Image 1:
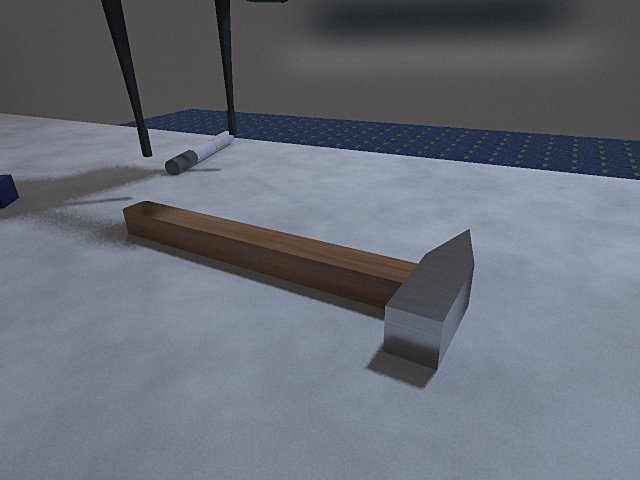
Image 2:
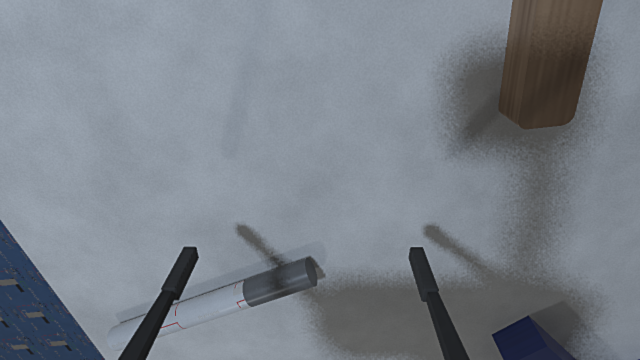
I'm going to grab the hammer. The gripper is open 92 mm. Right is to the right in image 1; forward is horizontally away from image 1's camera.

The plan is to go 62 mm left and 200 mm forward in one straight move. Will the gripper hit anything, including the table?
No
